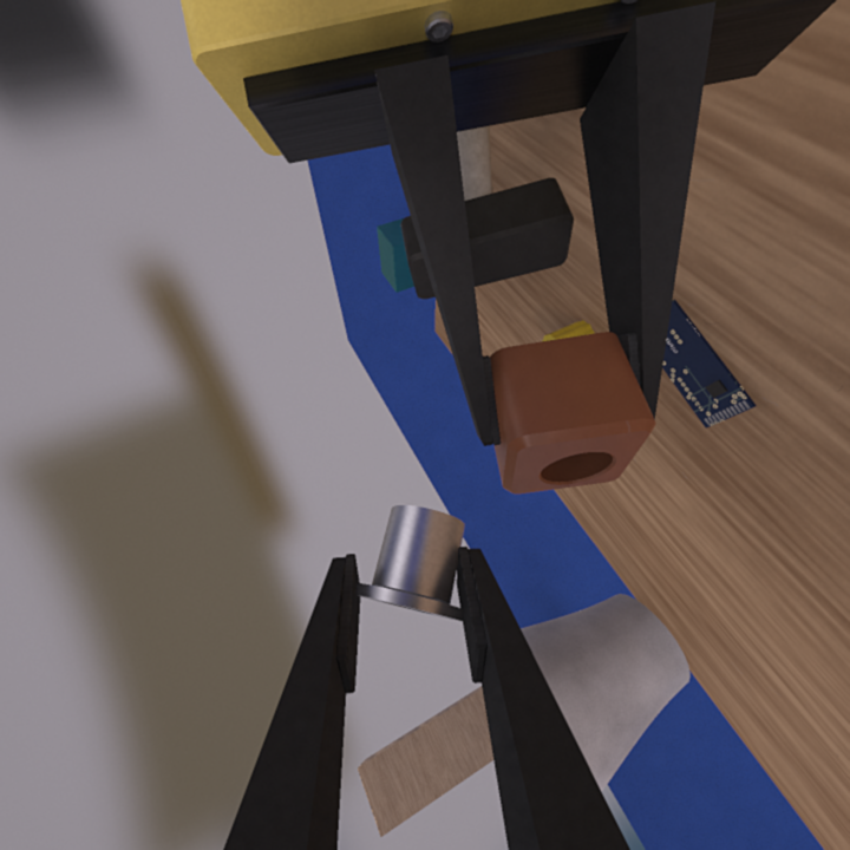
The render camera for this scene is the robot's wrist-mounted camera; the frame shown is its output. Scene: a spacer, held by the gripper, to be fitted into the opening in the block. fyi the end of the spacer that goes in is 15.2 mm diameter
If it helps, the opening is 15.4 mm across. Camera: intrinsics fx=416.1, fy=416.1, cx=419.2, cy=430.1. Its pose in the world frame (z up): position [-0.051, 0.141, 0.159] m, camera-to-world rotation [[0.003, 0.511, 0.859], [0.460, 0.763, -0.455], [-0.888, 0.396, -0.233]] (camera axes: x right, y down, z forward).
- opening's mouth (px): [576, 469]
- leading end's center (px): [427, 517]
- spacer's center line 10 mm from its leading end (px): [416, 568]
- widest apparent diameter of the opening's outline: 74 px
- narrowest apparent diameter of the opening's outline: 26 px
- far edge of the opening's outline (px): [574, 482]
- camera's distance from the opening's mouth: 9.8 cm
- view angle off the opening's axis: 68°
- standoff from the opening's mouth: 8.4 mm
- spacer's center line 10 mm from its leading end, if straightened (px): [433, 568]
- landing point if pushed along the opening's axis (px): [423, 479]
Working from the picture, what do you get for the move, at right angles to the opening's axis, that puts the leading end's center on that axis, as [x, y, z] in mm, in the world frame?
[1.8, 12.7, -31.3]
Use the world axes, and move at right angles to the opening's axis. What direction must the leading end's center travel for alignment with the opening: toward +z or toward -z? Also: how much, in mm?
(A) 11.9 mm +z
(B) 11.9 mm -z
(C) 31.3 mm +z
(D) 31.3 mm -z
D
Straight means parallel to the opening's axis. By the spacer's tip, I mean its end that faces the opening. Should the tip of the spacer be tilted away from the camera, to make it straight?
Yes
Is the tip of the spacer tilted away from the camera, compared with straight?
No
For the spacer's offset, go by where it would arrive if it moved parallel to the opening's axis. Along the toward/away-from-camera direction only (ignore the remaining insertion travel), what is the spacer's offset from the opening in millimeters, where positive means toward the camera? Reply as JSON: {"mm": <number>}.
{"mm": 10.0}
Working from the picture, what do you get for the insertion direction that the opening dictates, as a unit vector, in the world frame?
[0.00, -0.93, -0.38]
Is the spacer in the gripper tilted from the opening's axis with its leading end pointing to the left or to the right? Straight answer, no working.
right
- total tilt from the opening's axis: 19°
